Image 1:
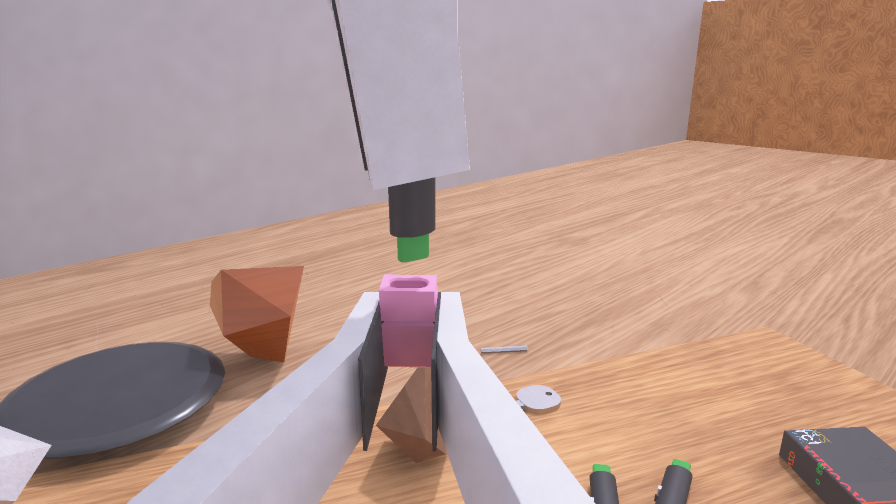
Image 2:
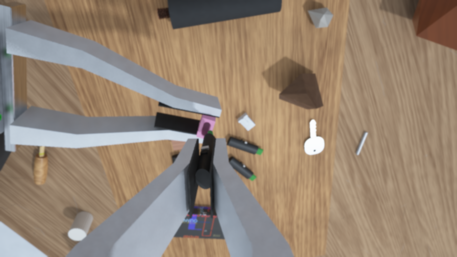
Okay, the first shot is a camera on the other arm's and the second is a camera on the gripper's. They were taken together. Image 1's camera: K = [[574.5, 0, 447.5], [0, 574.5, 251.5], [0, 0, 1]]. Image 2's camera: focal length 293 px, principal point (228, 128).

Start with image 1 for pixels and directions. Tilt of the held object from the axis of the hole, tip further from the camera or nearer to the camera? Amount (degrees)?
1° further
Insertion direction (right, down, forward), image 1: [0.02, 0.90, 0.43]
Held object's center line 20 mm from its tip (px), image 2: (208, 152)
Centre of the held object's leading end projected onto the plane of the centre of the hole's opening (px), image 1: (414, 274)
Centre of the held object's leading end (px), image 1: (413, 258)
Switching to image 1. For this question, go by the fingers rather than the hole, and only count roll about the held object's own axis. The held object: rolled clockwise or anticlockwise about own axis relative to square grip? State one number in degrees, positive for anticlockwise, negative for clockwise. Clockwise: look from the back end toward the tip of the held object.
11
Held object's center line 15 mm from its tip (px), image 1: (412, 203)
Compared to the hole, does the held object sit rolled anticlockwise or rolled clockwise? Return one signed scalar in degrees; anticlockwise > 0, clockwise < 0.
30
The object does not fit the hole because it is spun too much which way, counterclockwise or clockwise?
counterclockwise
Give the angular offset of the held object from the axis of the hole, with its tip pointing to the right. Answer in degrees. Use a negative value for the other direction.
-1
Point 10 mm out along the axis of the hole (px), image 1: (406, 247)
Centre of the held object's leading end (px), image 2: (211, 136)
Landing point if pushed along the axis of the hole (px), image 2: (211, 132)
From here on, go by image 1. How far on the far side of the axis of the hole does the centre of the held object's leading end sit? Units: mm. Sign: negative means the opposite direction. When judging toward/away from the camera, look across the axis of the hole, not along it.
4.1
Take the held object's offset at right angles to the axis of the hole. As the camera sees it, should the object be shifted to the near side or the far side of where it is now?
the near side
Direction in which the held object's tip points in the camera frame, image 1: [-0.01, 0.89, 0.45]
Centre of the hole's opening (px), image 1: (408, 282)
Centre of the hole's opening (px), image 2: (205, 129)
